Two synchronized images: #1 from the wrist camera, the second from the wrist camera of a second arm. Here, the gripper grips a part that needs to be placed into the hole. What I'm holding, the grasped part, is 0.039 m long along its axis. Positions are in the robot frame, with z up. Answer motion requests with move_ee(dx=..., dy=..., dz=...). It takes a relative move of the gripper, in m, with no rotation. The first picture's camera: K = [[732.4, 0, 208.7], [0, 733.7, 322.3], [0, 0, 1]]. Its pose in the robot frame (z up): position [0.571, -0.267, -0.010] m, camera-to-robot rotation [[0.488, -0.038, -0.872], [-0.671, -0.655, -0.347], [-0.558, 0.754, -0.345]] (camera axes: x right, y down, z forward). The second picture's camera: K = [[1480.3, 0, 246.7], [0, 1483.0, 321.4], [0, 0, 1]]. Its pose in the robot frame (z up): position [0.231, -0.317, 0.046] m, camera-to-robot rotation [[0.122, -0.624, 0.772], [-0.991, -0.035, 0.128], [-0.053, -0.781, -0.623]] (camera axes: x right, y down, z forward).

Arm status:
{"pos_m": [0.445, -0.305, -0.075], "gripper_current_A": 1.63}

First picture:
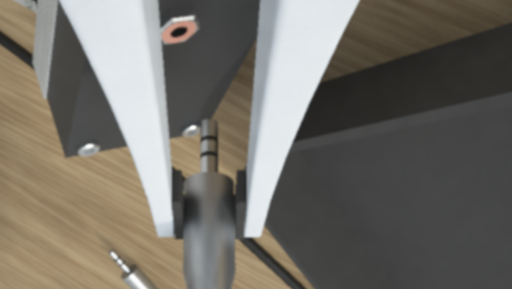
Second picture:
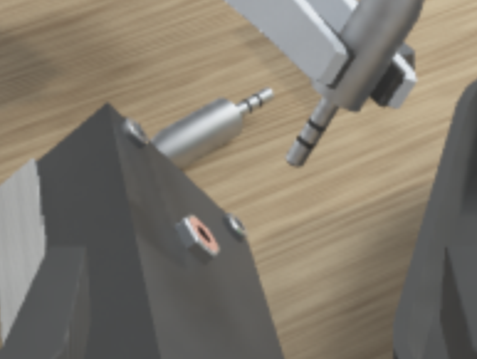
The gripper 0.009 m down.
move_ee(dx=0.000, dy=0.000, dz=-0.009)
